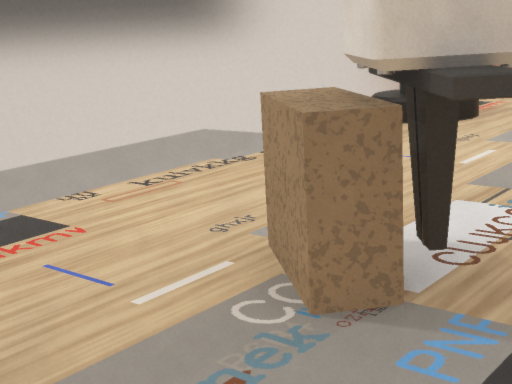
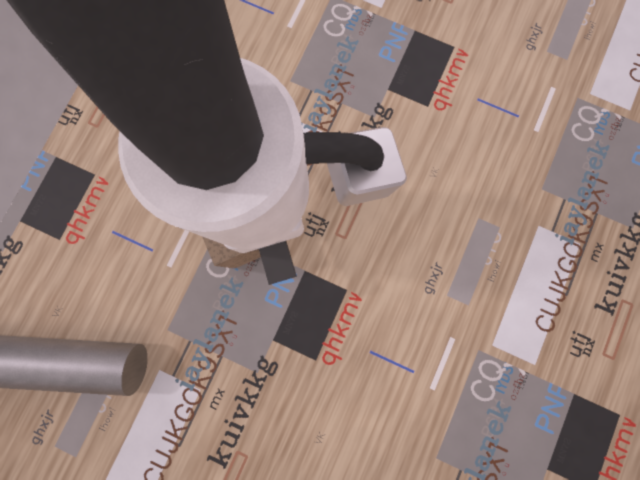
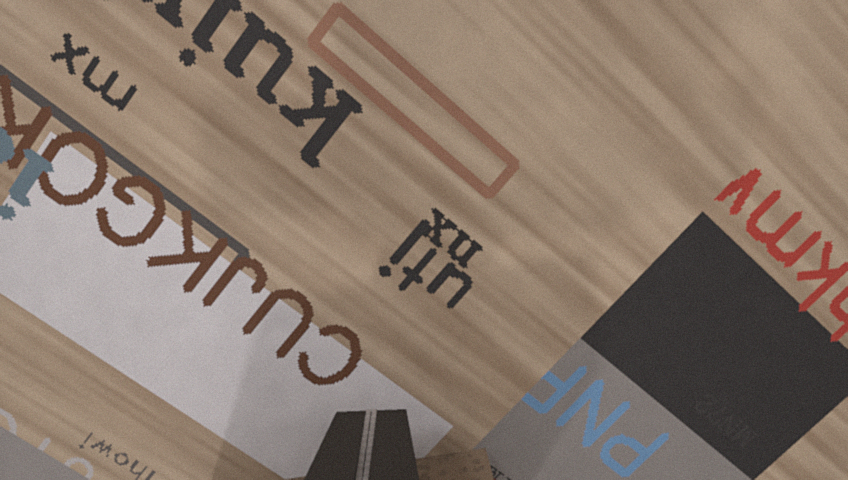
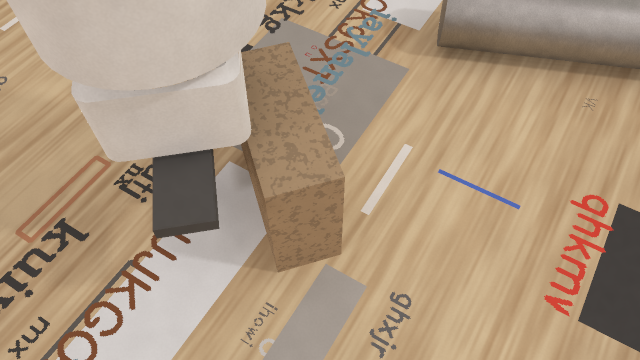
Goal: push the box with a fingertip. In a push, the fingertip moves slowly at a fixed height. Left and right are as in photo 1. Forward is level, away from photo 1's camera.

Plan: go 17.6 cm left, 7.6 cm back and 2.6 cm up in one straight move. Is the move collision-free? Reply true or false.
false
